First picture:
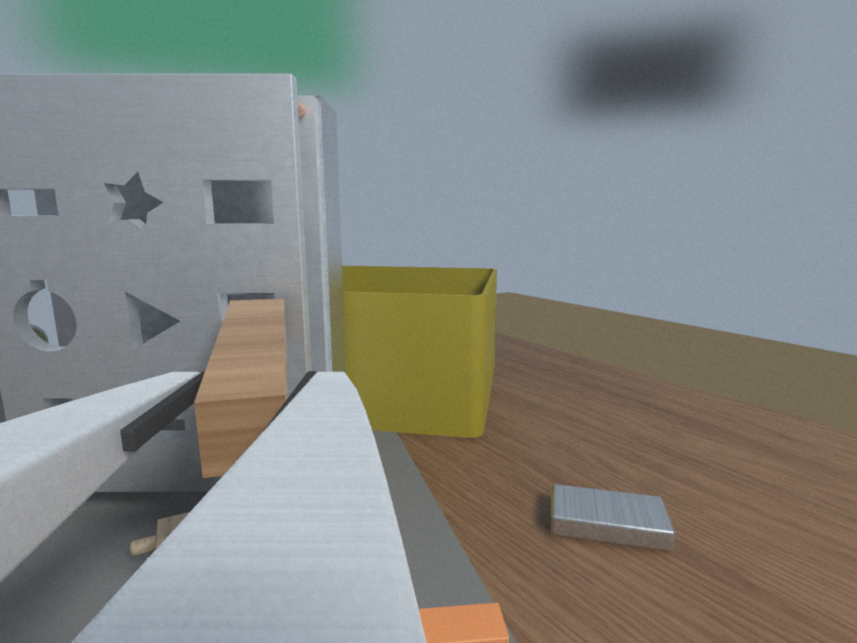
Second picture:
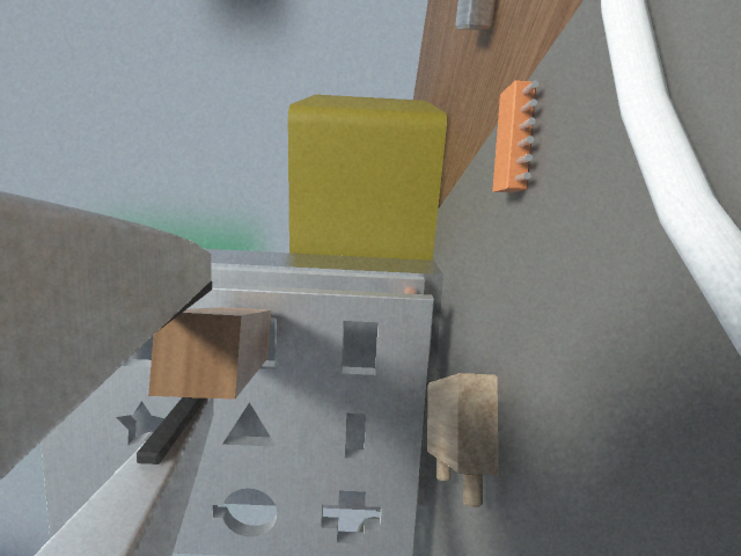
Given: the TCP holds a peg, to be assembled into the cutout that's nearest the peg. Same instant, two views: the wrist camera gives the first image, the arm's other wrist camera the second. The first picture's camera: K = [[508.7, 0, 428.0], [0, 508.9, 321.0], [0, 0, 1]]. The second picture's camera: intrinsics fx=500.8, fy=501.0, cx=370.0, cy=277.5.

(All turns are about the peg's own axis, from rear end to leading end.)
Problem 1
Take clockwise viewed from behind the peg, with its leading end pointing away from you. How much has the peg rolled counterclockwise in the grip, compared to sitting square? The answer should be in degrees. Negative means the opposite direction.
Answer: -2
